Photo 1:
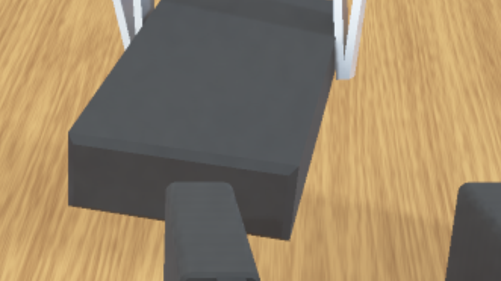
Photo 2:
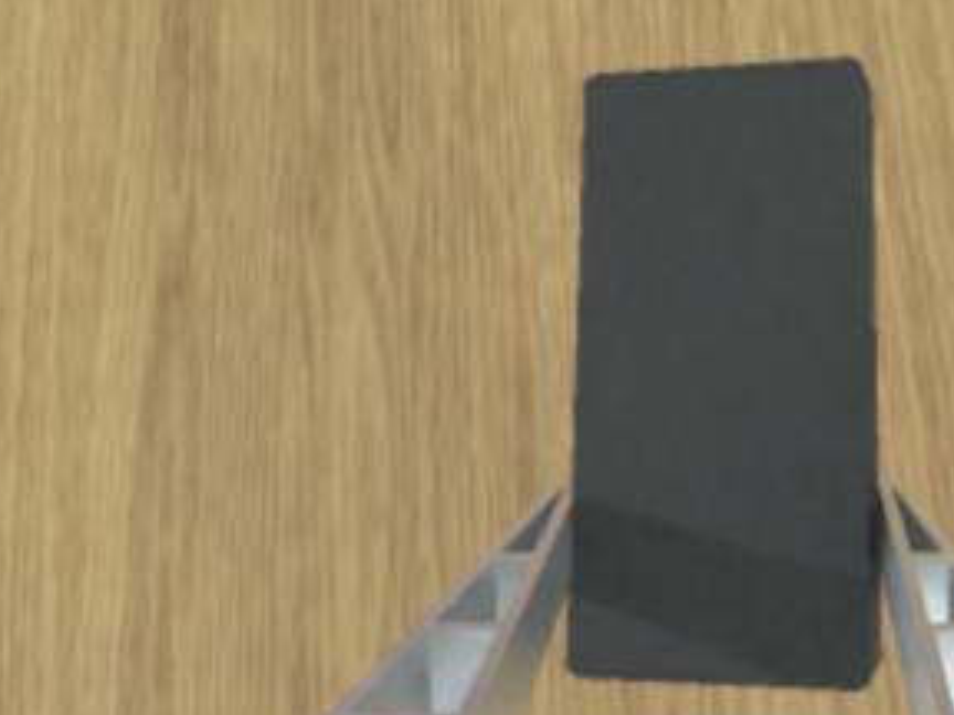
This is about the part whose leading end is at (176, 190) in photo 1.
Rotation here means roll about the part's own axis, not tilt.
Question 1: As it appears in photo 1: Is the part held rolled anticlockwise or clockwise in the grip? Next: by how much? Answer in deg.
Clockwise, 11 degrees
